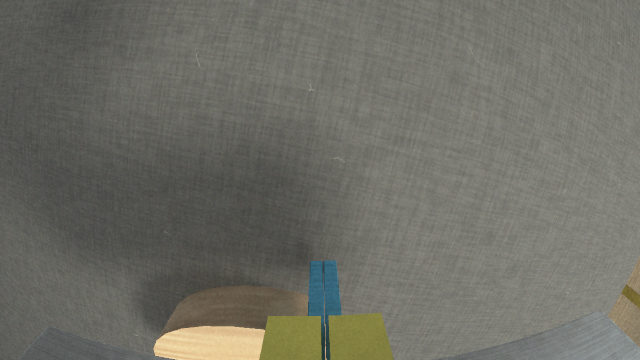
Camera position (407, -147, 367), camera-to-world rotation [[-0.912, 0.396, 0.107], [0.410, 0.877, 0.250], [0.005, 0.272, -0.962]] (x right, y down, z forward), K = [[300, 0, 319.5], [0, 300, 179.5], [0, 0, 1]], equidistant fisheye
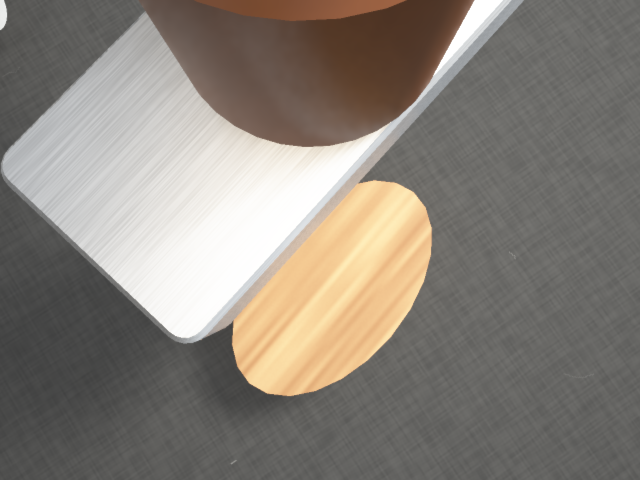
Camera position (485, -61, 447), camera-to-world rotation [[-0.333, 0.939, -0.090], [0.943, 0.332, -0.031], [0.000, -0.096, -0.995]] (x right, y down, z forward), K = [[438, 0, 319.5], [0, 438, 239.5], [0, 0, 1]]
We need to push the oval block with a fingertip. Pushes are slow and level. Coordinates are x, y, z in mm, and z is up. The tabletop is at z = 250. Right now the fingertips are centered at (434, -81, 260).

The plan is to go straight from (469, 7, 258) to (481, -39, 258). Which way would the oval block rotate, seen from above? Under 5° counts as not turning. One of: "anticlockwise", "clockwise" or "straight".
straight
